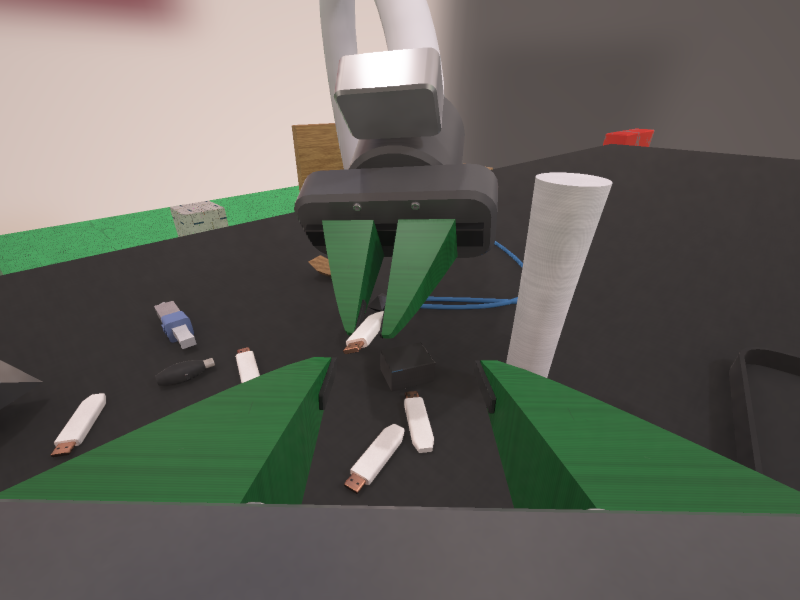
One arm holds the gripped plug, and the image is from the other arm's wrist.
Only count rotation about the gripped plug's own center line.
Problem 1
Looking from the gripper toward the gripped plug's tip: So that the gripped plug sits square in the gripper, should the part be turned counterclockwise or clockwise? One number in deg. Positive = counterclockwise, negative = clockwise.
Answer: +17

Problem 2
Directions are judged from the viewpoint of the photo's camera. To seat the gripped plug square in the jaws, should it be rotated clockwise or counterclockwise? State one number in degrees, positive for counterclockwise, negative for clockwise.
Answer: -17
